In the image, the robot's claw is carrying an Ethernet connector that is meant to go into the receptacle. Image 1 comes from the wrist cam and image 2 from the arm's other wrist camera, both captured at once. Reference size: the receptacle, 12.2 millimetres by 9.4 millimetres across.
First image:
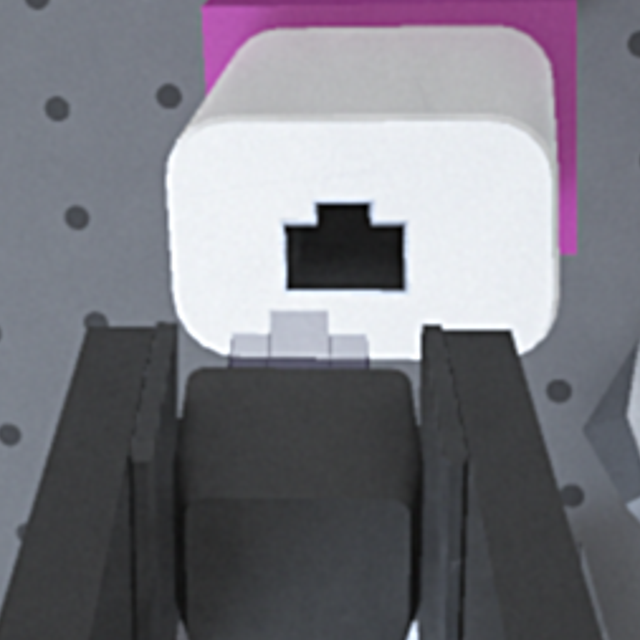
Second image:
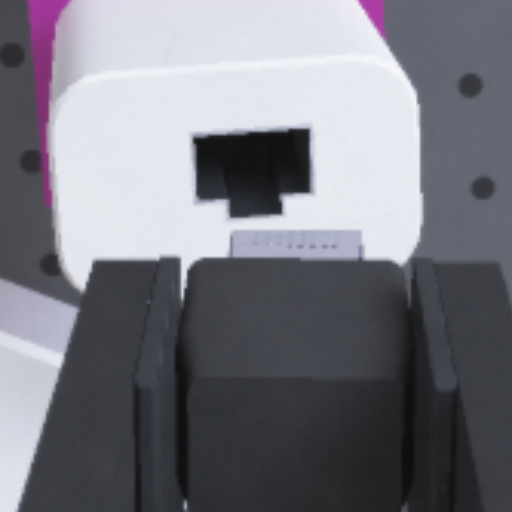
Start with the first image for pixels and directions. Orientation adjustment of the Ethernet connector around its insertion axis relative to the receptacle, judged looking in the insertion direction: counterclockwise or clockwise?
counterclockwise

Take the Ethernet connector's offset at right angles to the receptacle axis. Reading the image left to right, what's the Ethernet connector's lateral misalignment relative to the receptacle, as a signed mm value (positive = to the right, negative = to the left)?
-1.2 mm

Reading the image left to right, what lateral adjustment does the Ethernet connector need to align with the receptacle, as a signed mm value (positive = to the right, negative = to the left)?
+1.2 mm

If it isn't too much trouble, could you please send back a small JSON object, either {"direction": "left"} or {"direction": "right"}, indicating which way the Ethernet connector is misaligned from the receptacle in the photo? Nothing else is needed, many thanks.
{"direction": "left"}

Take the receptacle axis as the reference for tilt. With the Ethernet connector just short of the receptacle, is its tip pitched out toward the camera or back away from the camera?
Back away from the camera

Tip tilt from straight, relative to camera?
2° away from the camera.

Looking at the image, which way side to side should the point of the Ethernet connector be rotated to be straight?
Right

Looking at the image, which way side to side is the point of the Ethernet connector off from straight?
Left

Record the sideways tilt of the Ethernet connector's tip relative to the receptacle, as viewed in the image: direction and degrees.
Left, 7°
